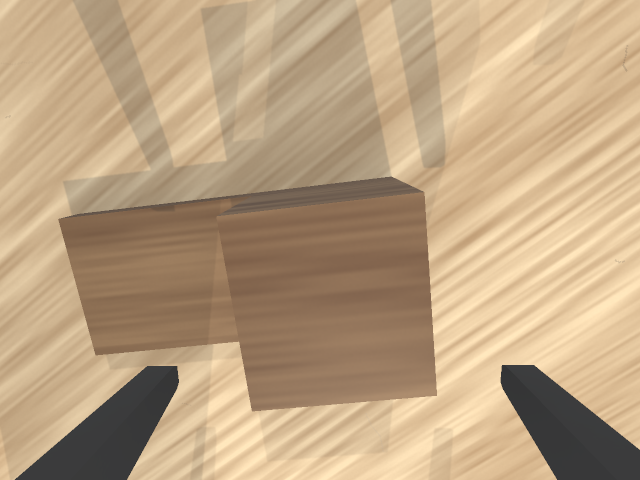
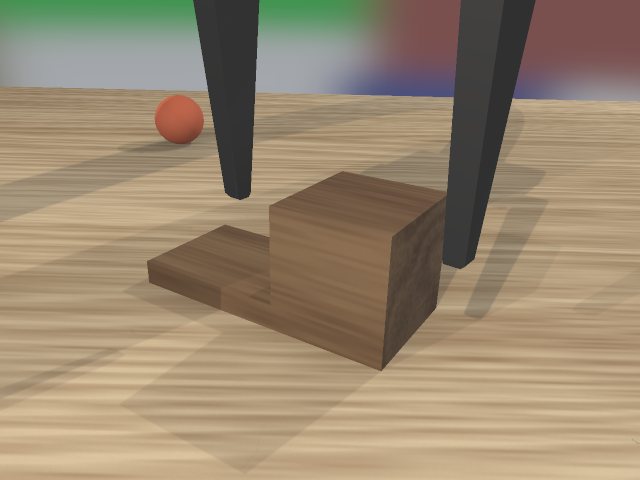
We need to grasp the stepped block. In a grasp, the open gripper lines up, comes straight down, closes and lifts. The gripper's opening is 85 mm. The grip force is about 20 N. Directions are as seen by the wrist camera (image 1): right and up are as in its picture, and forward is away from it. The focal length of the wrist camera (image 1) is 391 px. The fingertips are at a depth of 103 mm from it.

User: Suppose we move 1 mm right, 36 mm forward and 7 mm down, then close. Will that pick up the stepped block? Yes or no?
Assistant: No
